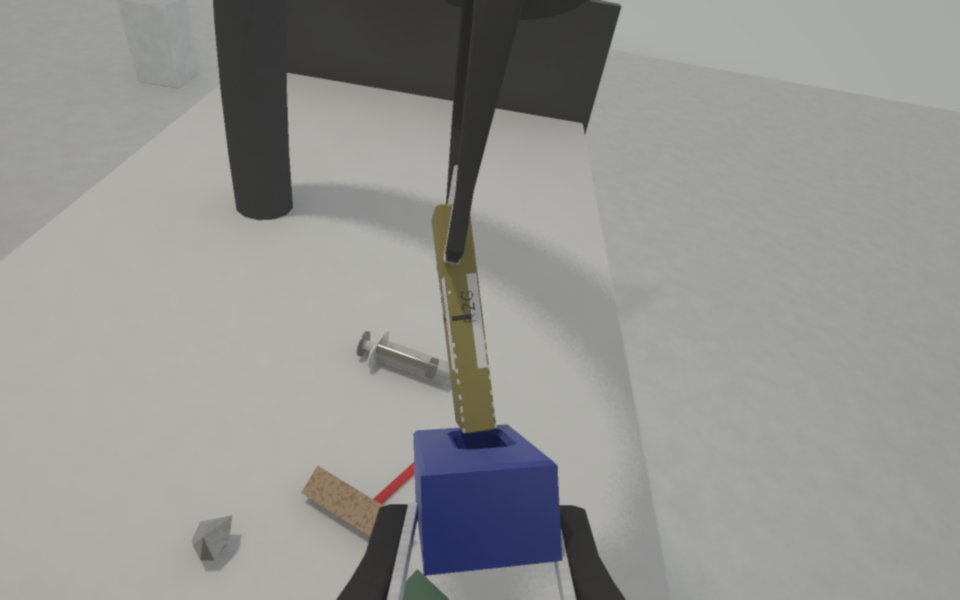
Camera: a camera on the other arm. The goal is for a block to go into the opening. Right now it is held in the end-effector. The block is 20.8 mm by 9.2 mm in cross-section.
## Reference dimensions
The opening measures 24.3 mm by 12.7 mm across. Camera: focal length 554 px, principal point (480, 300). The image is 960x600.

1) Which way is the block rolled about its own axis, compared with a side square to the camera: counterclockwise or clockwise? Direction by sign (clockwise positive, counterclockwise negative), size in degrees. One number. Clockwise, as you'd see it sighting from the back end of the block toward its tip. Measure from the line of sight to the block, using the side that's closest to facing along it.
-7
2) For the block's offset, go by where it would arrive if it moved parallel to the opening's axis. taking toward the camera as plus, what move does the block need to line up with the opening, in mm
+11.0 mm
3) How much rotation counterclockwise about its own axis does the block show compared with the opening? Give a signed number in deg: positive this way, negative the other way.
0
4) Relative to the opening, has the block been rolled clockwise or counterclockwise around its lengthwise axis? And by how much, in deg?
0 deg
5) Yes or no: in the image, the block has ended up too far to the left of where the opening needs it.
Yes
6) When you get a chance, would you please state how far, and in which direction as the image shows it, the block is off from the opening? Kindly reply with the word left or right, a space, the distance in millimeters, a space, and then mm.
left 1.1 mm
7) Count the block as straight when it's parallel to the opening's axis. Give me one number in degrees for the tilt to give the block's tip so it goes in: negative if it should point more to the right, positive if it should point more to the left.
+5°
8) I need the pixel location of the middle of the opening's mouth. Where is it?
(479, 437)
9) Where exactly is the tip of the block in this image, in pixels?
(475, 425)
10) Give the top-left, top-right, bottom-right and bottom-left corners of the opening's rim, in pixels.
(450, 431), (495, 428), (513, 445), (460, 449)
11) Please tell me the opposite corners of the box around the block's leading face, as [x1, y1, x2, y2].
[455, 417, 497, 434]
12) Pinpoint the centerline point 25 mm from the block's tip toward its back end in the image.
(464, 337)
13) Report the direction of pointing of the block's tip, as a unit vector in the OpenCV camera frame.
[0.12, 0.99, -0.04]
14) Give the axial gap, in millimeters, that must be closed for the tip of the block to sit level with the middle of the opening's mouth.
1.5 mm
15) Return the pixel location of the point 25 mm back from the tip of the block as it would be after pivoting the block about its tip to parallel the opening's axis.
(471, 336)
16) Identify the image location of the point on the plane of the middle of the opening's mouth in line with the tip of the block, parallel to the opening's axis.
(475, 430)
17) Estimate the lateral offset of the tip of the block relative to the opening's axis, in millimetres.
11.0
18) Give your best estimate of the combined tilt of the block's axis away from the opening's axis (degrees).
5
